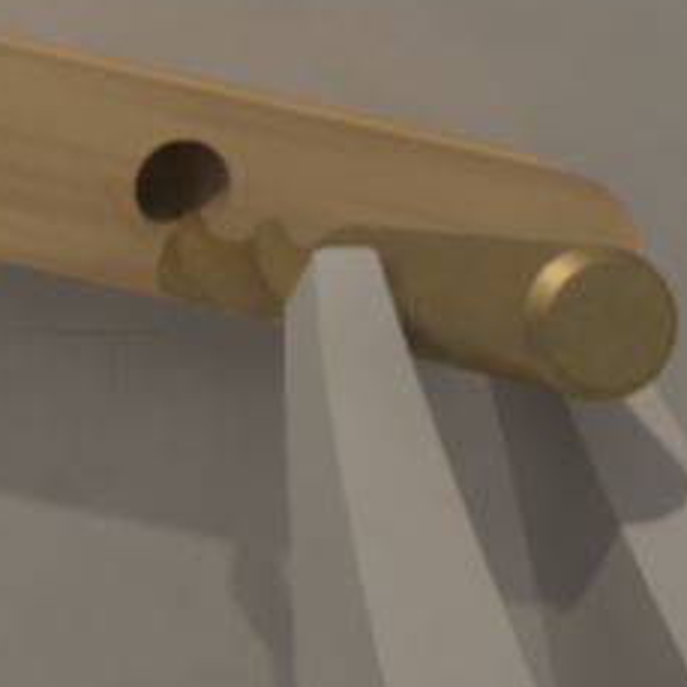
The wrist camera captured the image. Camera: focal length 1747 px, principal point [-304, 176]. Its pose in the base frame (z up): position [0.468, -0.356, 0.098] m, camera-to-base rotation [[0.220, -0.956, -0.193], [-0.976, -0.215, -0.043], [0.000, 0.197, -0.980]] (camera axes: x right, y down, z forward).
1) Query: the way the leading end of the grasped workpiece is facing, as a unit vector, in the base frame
[-0.19, -0.02, -0.98]

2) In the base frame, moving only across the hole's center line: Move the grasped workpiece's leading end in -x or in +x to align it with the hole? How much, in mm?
+x, 6 mm

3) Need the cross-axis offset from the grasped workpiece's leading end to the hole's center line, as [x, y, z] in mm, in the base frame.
[6.5, 0.4, 0.0]

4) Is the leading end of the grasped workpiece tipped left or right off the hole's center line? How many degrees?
left, 1°

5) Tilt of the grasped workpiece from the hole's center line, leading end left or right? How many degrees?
left, 1°

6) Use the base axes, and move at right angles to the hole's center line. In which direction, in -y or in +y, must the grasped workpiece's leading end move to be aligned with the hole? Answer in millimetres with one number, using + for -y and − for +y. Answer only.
0

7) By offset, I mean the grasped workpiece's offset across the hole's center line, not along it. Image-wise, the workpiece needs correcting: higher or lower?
Higher

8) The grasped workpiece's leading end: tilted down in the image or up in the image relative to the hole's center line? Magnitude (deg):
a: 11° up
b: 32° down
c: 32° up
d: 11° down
d

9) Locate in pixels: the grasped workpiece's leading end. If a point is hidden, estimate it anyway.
[182, 254]

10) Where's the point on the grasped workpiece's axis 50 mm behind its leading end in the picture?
[371, 285]

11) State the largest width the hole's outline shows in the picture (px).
99 px

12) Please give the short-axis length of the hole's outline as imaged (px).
92 px

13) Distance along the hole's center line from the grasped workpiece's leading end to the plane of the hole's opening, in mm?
5 mm

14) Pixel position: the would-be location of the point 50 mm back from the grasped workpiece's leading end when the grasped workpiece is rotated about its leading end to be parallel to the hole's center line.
[352, 404]

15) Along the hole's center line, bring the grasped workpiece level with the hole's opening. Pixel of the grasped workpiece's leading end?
[170, 243]

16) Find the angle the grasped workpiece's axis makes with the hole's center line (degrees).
11°
